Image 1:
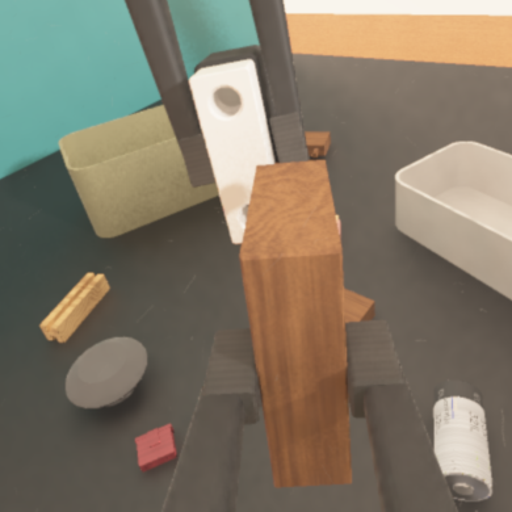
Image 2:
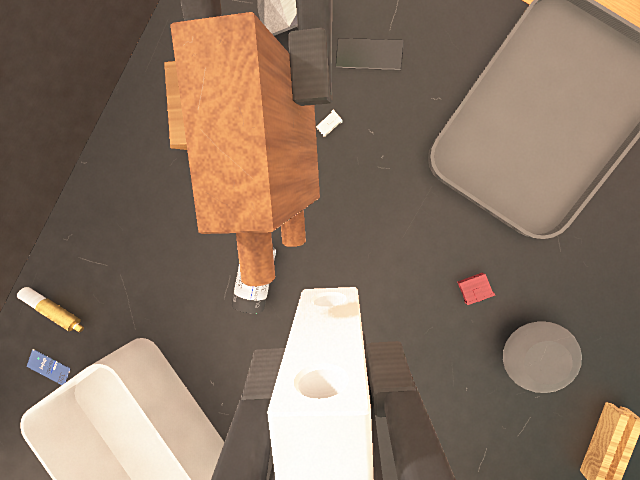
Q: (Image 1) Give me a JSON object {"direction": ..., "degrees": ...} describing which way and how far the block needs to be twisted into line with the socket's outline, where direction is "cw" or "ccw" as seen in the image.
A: {"direction": "ccw", "degrees": 6}

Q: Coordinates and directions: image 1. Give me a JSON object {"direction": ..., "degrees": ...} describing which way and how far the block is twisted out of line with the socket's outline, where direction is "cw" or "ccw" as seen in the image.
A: {"direction": "cw", "degrees": 6}

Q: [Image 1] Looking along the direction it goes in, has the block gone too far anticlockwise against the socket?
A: No

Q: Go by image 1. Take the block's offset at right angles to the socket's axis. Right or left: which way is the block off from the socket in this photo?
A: It's off to the right.

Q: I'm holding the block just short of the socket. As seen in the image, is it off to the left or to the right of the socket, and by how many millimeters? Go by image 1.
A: To the right, 17.0 mm

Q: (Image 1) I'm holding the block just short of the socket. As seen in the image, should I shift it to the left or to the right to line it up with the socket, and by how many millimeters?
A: To the left, 17.0 mm

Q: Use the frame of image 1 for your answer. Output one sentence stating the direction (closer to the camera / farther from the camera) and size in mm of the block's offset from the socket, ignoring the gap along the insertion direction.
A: The block is 14.4 mm farther from the camera.

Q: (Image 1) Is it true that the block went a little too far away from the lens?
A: Yes
